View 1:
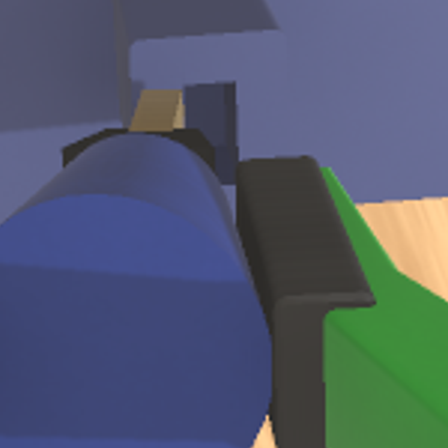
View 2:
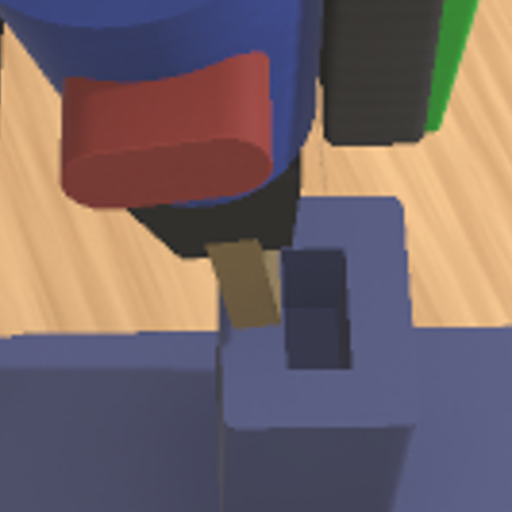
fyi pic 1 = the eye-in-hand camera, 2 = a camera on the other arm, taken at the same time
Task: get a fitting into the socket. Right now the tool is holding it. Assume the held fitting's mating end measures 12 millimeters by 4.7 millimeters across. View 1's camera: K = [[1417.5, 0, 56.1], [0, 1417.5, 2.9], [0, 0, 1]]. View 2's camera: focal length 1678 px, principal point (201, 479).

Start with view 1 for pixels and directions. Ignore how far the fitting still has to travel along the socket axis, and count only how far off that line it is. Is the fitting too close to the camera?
Yes.

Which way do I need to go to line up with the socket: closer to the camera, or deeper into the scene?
Deeper into the scene.

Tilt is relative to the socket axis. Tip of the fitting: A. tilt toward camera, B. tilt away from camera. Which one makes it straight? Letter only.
A

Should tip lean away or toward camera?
toward

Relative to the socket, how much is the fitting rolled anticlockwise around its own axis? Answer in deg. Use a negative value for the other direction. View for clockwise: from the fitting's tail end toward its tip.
0

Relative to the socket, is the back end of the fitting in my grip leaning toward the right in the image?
No

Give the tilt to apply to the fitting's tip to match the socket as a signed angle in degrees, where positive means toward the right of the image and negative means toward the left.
-10°
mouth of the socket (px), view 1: (211, 135)
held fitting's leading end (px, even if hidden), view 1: (165, 135)
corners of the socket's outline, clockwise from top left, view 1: (182, 85), (235, 81), (239, 184), (187, 188)
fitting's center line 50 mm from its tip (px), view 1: (109, 347)
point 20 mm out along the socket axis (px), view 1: (235, 211)
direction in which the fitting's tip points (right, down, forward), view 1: [0.17, -0.28, 0.95]
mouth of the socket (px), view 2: (316, 308)
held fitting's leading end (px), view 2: (256, 277)
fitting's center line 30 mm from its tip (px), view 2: (196, 71)
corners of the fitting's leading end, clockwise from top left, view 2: (233, 232), (277, 226), (281, 324), (235, 329)
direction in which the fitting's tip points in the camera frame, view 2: [0.19, 0.45, 0.87]
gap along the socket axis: 3 mm
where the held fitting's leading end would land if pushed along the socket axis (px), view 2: (256, 293)
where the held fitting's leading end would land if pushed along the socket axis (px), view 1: (162, 125)

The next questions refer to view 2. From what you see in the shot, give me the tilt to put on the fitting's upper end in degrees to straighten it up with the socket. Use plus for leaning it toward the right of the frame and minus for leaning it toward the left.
11°

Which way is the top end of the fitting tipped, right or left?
It's tipped left.
